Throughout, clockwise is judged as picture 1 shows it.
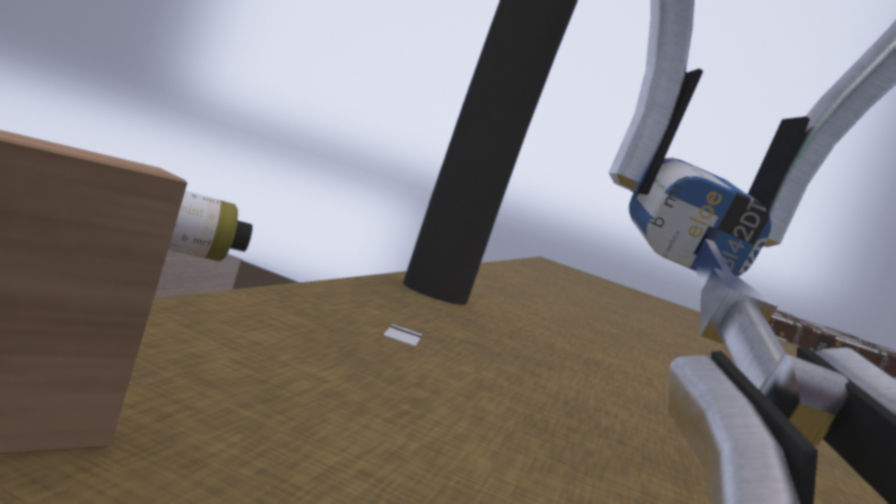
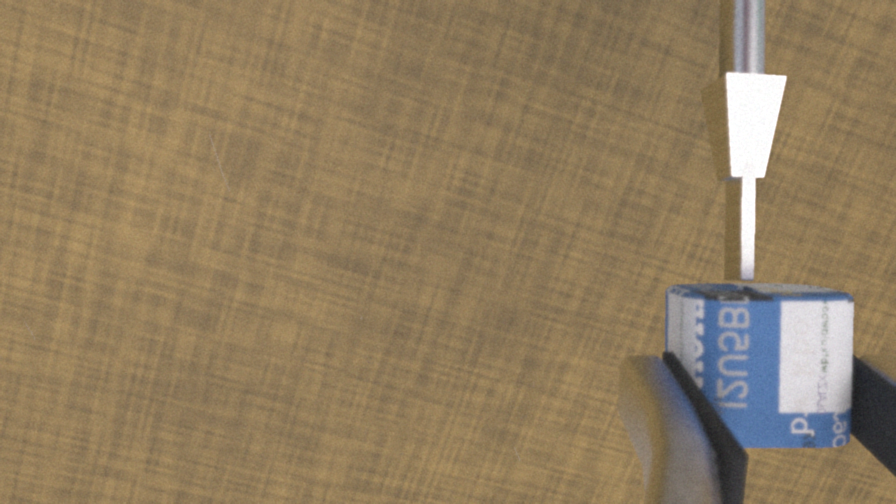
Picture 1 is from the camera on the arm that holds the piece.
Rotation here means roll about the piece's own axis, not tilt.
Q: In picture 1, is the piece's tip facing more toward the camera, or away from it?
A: away
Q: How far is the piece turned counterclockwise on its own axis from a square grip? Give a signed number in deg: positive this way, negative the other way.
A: -22
